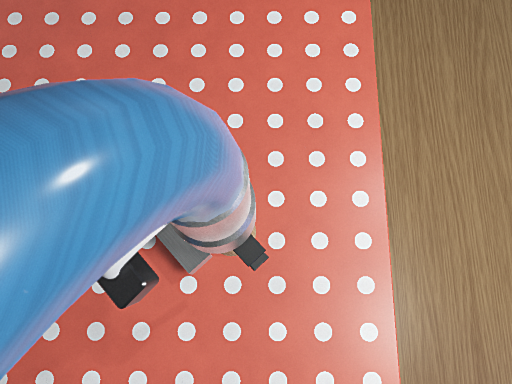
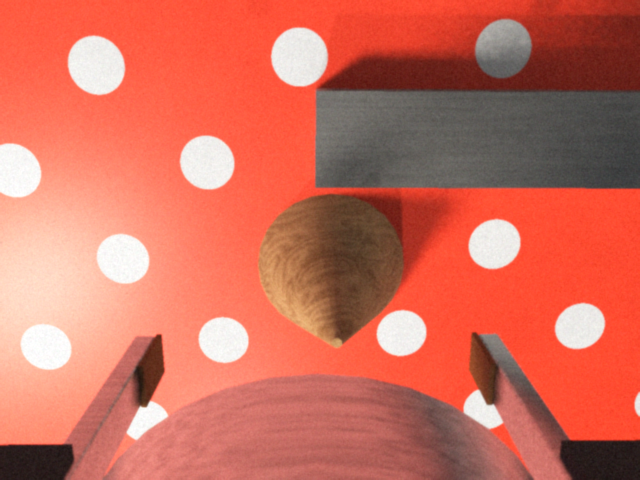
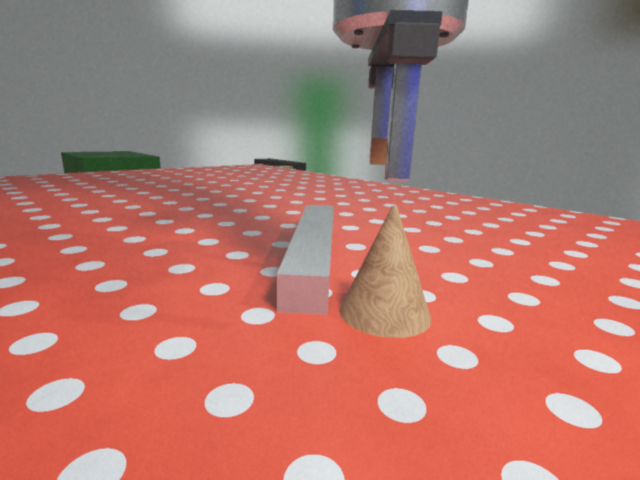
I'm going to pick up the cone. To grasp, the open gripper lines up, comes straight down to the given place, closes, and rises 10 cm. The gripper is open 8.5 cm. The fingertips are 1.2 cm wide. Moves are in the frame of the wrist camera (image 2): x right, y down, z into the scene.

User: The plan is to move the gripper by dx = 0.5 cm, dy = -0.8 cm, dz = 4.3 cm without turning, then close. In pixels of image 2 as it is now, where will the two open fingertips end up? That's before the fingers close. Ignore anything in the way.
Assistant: [211, 305] and [453, 303]

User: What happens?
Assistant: It's held firmly, and lifts cleanly.

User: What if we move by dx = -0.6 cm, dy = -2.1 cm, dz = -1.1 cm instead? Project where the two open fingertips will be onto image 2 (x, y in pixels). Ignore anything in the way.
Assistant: [127, 279] and [456, 277]

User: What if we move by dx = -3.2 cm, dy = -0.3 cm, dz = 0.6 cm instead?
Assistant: [58, 338] and [354, 336]

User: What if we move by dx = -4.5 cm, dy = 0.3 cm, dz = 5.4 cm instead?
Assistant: [81, 333] and [312, 332]

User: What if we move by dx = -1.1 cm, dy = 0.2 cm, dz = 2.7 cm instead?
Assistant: [153, 342] and [415, 341]
